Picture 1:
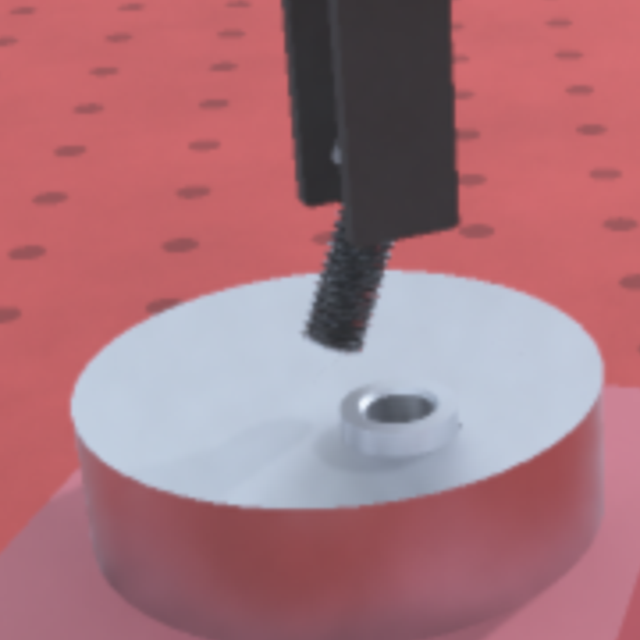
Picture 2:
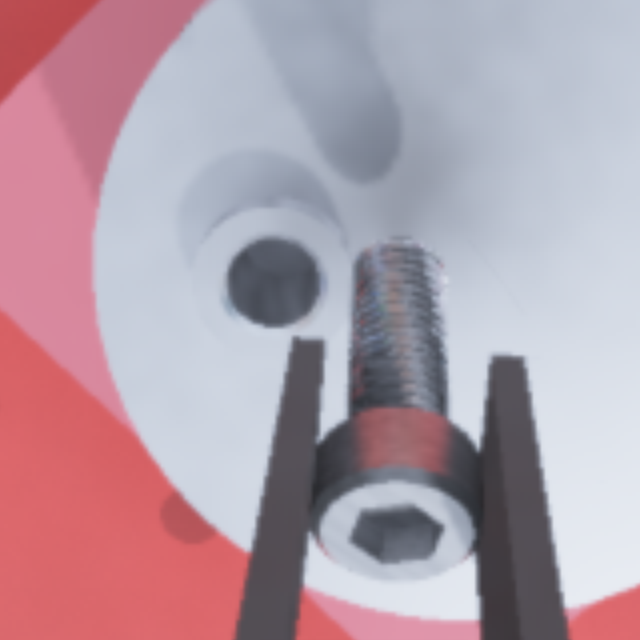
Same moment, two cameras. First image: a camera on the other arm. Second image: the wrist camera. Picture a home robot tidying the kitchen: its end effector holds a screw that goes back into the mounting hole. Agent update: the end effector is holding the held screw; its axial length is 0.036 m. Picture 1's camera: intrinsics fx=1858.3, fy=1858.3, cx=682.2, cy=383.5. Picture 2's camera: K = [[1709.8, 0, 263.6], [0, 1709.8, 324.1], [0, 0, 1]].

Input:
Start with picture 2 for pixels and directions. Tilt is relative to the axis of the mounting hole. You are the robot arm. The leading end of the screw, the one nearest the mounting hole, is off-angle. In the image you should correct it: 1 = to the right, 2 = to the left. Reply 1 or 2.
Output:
1
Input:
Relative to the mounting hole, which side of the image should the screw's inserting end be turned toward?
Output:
Right
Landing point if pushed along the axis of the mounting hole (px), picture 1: (334, 377)
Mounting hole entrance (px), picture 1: (398, 404)
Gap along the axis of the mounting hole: 5.9 mm
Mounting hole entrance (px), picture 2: (272, 285)
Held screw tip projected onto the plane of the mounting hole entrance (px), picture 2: (399, 254)
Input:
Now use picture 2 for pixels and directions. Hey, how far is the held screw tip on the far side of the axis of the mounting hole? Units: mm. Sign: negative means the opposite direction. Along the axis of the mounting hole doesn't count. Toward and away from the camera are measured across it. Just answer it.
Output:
-5.5
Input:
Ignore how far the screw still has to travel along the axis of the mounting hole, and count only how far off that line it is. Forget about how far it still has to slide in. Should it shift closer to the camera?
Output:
No
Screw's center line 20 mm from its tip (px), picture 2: (397, 408)
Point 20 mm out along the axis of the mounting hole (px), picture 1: (390, 282)
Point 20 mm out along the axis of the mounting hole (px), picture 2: (256, 350)
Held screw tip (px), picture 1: (331, 343)
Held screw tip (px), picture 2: (398, 271)
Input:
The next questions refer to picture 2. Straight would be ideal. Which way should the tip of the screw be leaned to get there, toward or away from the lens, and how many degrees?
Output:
Away from the lens, 22°
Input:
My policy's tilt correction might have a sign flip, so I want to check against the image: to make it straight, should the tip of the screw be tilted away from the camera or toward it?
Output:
The tip should be tilted away from the camera.
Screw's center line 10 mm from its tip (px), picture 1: (349, 282)
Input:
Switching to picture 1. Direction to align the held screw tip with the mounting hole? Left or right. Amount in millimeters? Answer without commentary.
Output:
Right, 9.3 mm
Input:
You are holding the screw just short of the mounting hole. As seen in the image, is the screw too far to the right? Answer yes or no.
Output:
No
